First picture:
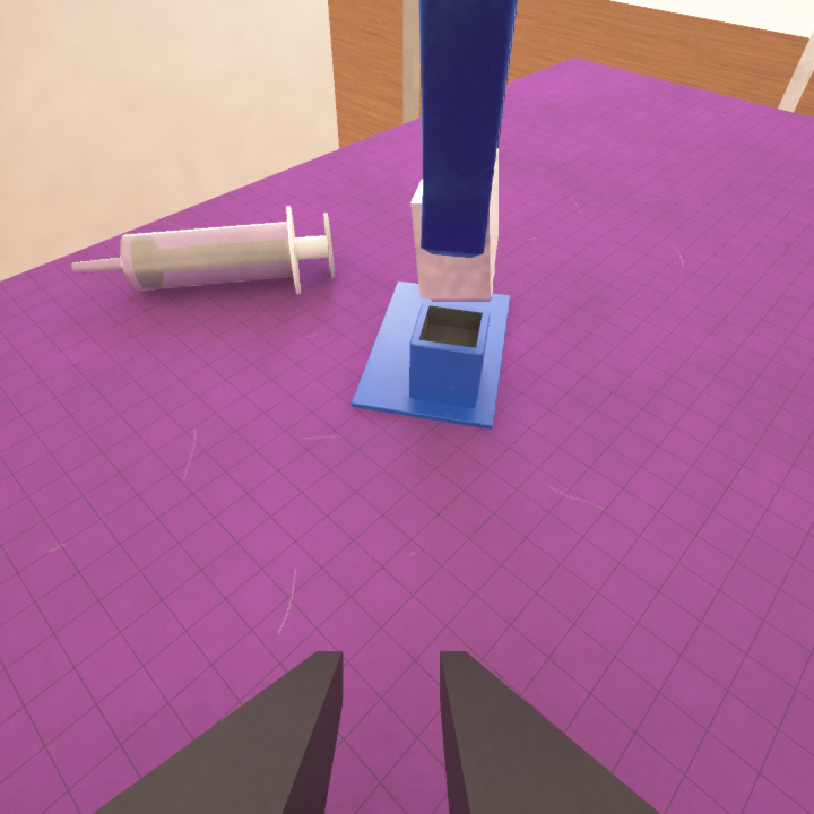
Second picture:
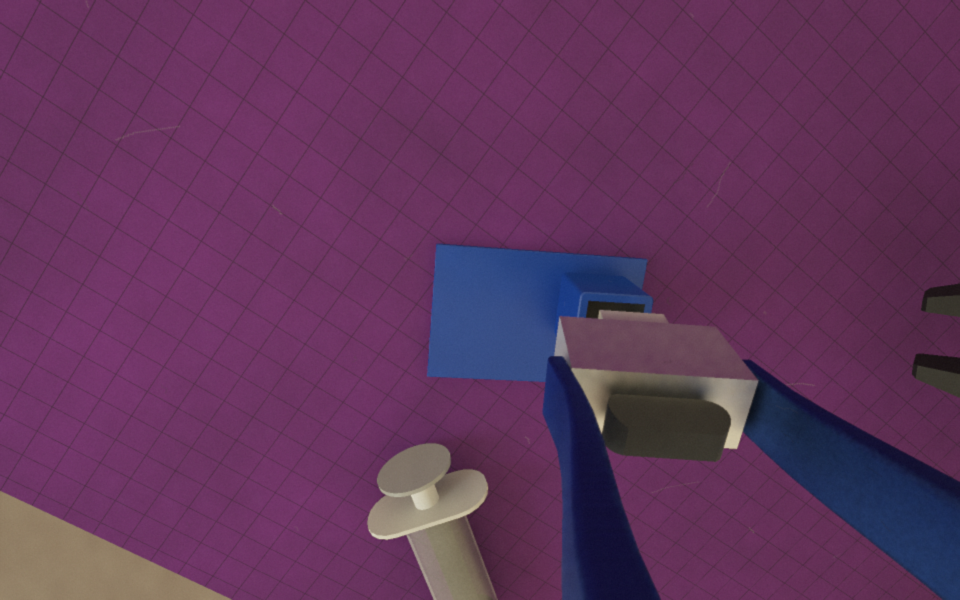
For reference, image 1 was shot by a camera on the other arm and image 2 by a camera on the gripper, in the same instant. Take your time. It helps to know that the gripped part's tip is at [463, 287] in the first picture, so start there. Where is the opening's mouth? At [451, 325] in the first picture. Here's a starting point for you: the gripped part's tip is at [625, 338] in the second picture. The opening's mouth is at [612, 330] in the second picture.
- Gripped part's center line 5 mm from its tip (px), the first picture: [462, 272]
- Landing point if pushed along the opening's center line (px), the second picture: [609, 322]
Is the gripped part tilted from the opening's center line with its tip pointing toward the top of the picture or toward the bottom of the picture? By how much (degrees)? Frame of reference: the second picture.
7 deg up
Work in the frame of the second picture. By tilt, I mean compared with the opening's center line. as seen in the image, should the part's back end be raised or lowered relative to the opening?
it should be raised.
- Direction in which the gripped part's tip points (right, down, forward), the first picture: [0.10, 0.78, 0.62]
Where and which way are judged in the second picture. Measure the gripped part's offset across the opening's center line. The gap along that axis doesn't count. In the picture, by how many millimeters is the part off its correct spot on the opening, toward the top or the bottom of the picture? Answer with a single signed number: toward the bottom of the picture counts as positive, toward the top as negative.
-3 mm
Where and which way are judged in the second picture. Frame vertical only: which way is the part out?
Toward the top
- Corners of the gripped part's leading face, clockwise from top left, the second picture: [600, 310], [660, 314], [649, 366], [591, 362]
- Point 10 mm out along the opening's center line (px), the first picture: [453, 300]
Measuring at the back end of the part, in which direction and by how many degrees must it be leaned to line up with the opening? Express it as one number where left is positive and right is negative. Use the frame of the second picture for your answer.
-7°
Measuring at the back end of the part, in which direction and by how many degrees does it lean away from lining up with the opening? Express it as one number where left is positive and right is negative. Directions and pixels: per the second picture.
+7°
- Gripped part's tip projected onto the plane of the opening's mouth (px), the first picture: [459, 324]
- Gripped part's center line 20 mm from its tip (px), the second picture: [642, 376]
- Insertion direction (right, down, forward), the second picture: [-0.09, -0.29, 0.95]
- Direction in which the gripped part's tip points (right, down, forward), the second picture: [0.03, -0.41, 0.91]
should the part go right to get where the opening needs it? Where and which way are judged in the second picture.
yes
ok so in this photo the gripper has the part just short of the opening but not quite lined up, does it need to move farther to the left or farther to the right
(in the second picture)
farther to the right
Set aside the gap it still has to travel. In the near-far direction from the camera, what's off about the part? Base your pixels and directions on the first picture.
It's too far from the camera.
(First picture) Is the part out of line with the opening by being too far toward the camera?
No
